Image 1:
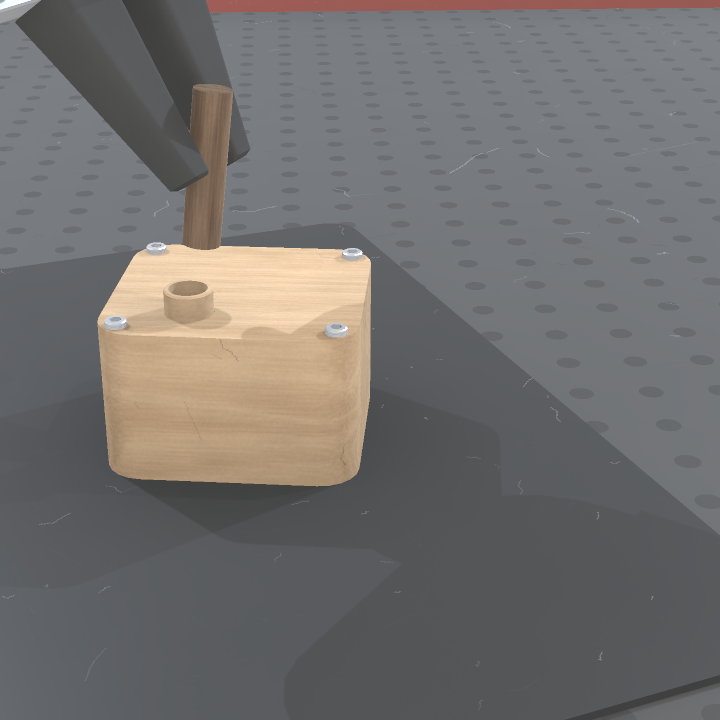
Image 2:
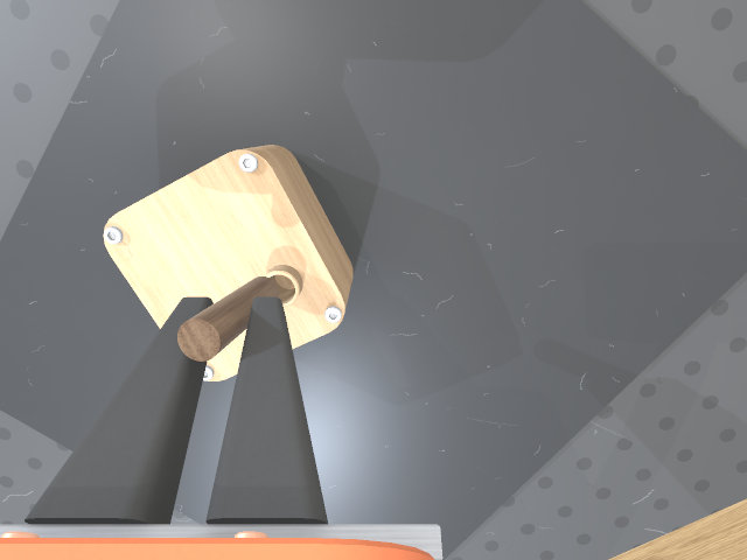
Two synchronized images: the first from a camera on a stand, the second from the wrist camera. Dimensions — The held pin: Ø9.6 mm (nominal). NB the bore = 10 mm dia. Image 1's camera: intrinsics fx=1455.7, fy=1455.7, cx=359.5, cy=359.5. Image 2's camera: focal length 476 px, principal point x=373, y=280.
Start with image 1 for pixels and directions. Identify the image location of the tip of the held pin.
x=201, y=243
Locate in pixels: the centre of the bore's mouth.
x=188, y=288
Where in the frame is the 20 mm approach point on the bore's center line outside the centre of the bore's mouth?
x=184, y=213
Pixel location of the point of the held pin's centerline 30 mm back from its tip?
x=210, y=125
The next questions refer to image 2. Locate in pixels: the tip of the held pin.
x=263, y=292
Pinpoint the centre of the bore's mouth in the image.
x=279, y=289
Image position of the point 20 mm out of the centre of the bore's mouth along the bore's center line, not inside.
x=263, y=313
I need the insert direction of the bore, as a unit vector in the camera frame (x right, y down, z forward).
[0.03, -0.31, 0.95]
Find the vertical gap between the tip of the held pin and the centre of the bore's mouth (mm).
12.1 mm
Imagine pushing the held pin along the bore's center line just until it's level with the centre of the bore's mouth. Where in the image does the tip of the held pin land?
x=273, y=279
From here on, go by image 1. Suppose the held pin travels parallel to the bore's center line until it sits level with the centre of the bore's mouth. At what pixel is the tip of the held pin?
x=203, y=288
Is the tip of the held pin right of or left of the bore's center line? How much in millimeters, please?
Right, 3.8 mm
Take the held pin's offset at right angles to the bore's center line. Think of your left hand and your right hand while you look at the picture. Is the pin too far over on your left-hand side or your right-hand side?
It's too far over on the right-hand side.
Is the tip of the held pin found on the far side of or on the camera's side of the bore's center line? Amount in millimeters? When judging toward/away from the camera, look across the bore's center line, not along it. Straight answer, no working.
Camera's side, 0.6 mm
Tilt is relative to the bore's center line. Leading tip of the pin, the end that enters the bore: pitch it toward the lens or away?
Away
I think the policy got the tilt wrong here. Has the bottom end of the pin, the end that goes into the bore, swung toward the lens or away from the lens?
toward
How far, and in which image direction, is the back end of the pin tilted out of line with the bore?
7° to the right
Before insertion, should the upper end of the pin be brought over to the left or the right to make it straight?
left
